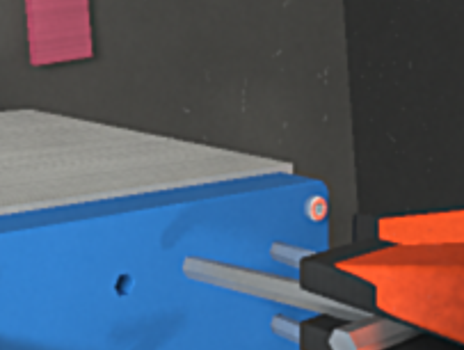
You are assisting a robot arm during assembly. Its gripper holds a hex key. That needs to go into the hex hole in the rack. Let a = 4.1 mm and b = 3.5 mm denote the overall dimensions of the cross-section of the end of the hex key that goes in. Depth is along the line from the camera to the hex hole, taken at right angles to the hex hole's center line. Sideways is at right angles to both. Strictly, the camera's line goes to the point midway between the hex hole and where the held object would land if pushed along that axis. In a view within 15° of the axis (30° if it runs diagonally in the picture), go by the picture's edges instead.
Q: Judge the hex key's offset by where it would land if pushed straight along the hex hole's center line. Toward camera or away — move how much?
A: 4.2 mm toward the camera.
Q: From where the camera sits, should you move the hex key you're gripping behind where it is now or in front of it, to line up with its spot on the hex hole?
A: In front
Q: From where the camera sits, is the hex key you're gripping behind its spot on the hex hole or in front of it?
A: Behind
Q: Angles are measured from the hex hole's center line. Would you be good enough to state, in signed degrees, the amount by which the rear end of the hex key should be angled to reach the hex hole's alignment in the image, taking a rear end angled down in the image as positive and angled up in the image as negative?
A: +5.5°
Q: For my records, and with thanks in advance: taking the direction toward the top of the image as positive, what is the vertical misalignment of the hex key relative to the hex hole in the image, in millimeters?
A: +7.6 mm
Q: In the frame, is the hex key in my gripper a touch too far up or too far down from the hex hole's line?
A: up
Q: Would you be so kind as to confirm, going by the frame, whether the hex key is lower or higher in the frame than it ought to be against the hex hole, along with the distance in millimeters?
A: Higher, 7.6 mm
